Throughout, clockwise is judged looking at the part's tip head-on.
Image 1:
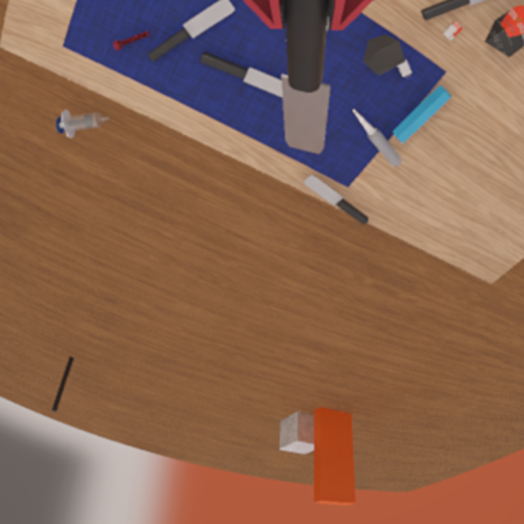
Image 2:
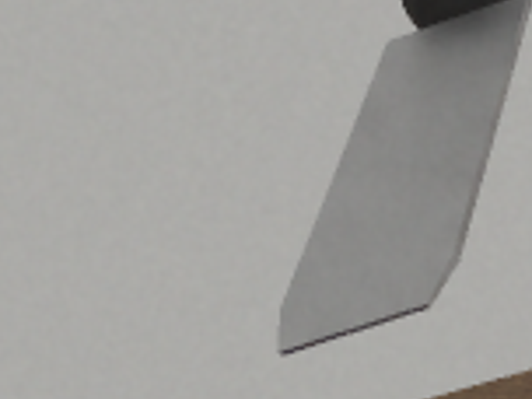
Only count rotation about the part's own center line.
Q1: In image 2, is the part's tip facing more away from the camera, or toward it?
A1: Toward
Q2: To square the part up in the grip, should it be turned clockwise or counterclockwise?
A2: Clockwise
